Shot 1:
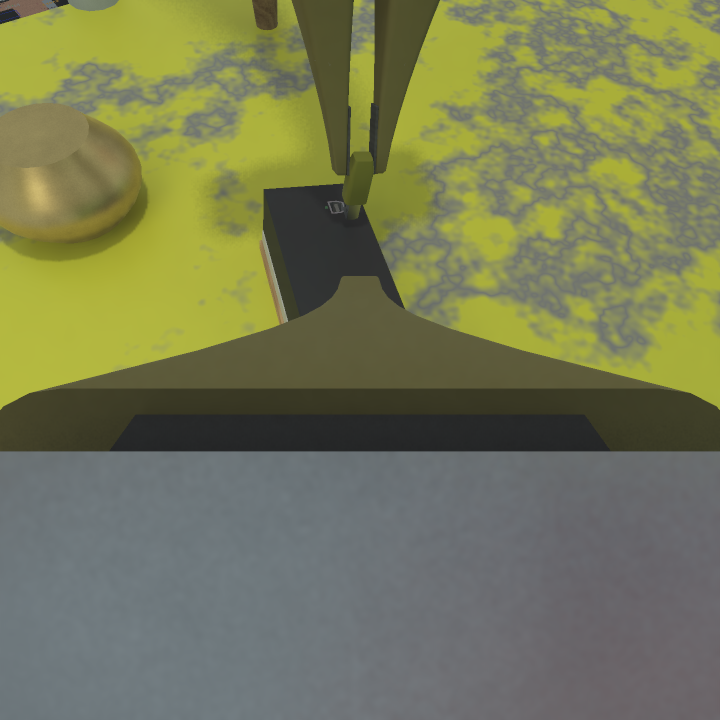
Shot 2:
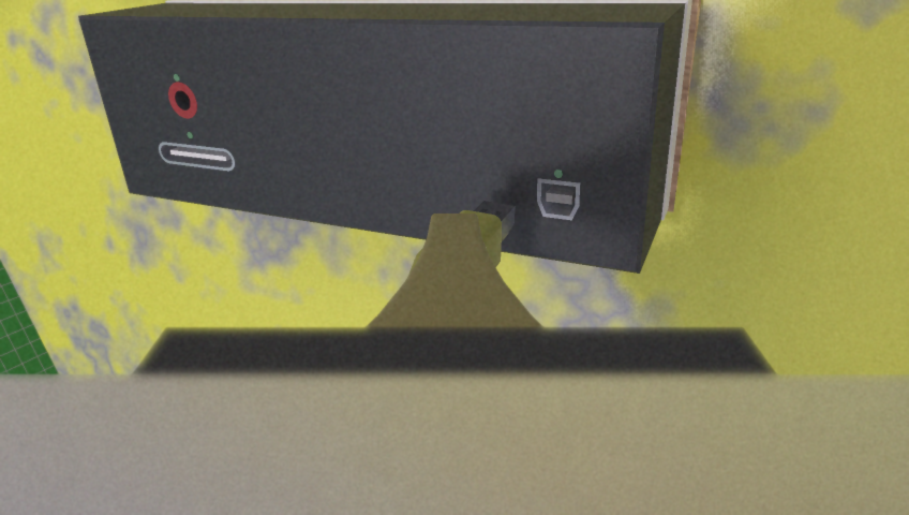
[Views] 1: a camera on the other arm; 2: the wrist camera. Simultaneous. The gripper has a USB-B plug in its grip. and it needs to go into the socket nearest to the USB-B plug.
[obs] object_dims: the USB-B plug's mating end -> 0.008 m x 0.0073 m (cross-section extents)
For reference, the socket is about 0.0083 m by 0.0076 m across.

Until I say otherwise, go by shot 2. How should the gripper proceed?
Twist the USB-B plug 2.5 deg counterclockwise, as seen from its rear end. Shift the USB-B plug 13 mm right and 5 mm up in the image. Then slide it straight in.

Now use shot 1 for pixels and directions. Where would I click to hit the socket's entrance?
(337, 206)

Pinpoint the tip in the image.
(350, 215)

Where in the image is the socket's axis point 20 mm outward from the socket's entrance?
(341, 179)

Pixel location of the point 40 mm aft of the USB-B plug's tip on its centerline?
(363, 156)

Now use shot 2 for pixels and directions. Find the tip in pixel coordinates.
(499, 216)

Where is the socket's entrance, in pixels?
(557, 199)

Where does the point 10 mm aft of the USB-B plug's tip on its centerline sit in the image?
(483, 233)

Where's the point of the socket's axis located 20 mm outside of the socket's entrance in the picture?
(531, 233)

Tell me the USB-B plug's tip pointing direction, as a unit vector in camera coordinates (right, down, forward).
[0.41, -0.44, 0.80]

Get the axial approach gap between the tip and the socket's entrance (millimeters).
5 mm

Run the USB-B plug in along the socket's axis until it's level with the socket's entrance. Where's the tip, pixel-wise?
(506, 208)

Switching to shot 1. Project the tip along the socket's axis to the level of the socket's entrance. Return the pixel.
(349, 222)
